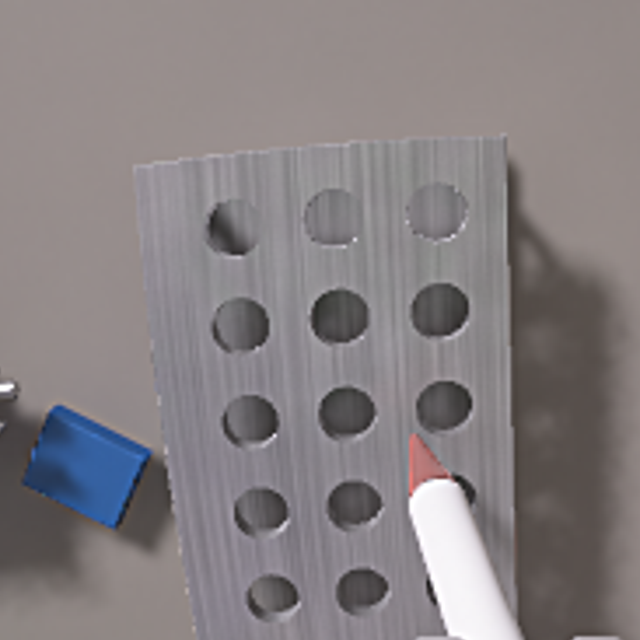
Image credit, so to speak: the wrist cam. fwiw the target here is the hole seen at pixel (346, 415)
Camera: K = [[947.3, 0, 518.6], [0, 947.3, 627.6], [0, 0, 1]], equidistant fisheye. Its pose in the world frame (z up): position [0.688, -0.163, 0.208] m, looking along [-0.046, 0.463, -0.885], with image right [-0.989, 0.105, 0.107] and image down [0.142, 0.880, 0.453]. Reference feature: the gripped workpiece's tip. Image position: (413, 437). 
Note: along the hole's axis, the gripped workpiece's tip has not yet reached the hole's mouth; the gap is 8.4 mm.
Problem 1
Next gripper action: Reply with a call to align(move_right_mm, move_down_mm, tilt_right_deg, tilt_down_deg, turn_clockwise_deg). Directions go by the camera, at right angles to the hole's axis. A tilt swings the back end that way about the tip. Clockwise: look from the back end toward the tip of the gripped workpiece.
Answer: align(-13.7, -3.2, -9, -15, 0)

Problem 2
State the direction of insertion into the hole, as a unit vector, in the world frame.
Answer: [0.00, 0.00, -1.00]

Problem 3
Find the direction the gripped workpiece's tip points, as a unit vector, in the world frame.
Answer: [0.14, -0.27, -0.95]

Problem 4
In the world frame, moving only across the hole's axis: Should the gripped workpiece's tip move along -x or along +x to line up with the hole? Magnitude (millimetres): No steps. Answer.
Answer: 13.3 mm +x

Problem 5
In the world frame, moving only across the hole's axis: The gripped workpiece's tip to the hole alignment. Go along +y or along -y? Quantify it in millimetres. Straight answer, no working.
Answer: 4.6 mm -y
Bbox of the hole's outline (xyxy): [317, 386, 375, 442]
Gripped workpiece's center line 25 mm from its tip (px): (438, 507)
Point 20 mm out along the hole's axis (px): (339, 441)
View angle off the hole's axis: 15°
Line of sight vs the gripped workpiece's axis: 32°
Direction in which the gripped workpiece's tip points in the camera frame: [-0.26, -0.65, 0.71]
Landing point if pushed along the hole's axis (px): (413, 426)
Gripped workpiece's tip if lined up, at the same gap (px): (344, 425)
